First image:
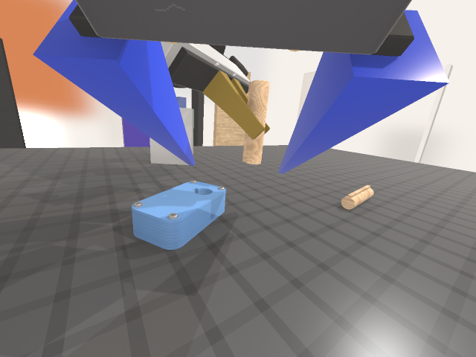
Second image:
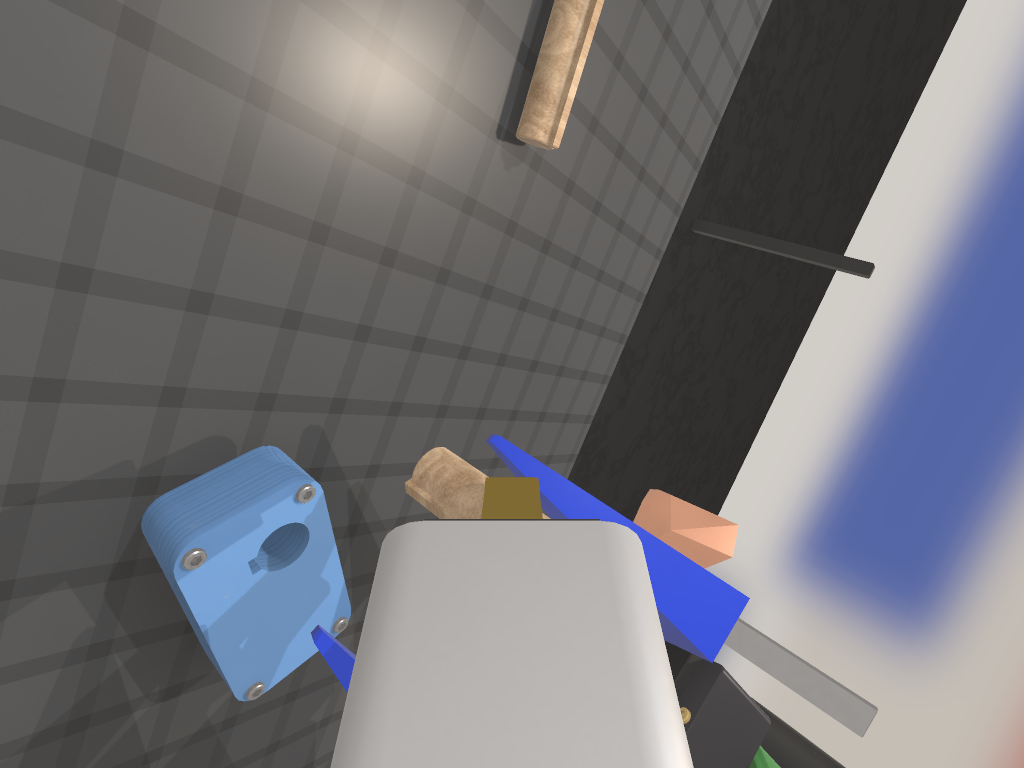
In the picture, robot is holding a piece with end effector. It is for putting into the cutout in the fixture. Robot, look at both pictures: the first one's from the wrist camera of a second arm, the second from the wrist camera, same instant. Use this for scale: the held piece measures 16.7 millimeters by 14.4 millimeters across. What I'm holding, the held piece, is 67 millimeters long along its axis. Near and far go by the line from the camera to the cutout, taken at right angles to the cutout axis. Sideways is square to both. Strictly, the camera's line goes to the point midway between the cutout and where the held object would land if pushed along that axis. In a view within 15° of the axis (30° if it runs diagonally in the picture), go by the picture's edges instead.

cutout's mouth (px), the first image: (203, 191)
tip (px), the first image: (252, 162)
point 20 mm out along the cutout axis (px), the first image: (204, 169)
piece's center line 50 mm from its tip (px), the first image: (258, 104)
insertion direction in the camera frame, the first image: [-0.07, 0.96, 0.27]
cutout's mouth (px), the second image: (284, 547)
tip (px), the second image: (430, 468)
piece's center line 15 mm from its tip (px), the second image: (467, 495)
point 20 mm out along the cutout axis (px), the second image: (321, 586)
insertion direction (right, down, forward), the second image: [-0.74, -0.39, 0.55]
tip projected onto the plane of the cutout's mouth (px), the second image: (372, 426)
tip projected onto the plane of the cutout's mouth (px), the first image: (250, 191)
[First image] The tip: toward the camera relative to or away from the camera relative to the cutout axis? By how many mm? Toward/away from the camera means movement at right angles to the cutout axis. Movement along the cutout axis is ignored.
away, 7.6 mm
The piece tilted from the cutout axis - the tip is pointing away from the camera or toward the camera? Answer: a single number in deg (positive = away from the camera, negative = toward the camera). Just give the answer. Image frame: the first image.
0
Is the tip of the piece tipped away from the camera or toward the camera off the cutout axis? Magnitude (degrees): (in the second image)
0°
